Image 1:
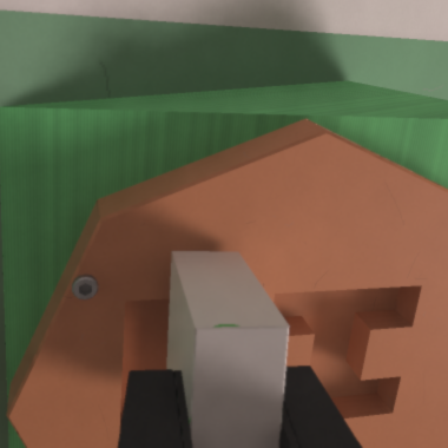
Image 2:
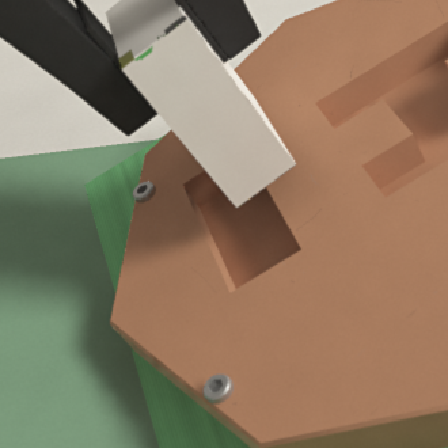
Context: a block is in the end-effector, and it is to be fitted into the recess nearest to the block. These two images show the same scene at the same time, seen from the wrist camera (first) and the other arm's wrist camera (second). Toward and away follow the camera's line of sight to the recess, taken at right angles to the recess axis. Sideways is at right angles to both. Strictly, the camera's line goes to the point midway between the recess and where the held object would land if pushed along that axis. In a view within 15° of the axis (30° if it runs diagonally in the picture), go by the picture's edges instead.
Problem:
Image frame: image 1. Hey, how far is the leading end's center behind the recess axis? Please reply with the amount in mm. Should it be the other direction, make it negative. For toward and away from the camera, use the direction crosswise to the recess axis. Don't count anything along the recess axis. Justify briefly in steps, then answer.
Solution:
Image 1: leading end at (200, 333), recess at (156, 373)
Image 2: leading end at (246, 149), recess at (237, 214)
Let g be the gap along the axis, d the offset away from image 1's camera, and s the offset to the right in image 1
s ≈ 12.7 mm
In image 1 it looks -5.7 mm out along the axis: 0.65 g + 0.76 d - 0.05 s = -5.7
In image 2 it looks 10.8 mm out along the axis: 0.79 g - 0.6 d + 0.14 s = 10.8
Solving: g = 3.9 mm, d = -10.0 mm
=> -10.0

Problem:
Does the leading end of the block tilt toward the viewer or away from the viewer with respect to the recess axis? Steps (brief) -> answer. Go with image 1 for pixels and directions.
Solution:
Leading end at (200, 333)
30 mm back along its center line: (225, 411)
If it were straight, that would be at (239, 432)
The difference has a component of 22.3 px toward the viewer
At about 4.24 px/mm, that's 22.3 / 4.24 = 5.3 mm
Its tail end leans asin(5.3 / 30) = 10° that way, so its leading end points away from the viewer
=> away

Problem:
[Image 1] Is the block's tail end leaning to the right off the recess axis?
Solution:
no

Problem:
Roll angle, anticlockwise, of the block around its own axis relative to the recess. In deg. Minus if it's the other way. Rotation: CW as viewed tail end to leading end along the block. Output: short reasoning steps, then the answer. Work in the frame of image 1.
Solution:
Across its leading end, its midline runs from (168, 334) to (232, 332)
Matched to the recess, that would run from (168, 334) to (232, 332)
So it's rolled about 0°
=> 0

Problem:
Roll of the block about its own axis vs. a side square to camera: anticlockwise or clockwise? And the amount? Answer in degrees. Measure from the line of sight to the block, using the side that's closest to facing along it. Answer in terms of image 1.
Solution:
clockwise, 19°
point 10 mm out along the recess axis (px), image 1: (163, 403)
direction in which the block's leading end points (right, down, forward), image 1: [-0.14, -0.16, 0.98]
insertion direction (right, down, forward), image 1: [-0.22, -0.31, 0.92]
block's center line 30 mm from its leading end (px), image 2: (166, 46)
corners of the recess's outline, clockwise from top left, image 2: (182, 184), (243, 146), (301, 249), (230, 292)
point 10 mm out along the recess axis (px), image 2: (215, 183)
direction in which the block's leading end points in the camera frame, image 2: [0.54, 0.66, 0.52]
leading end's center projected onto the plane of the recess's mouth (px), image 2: (254, 161)
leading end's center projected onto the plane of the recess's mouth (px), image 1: (196, 323)

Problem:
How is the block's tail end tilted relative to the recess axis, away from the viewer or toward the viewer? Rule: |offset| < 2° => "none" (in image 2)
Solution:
away

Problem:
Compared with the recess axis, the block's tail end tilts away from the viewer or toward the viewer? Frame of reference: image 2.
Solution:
away
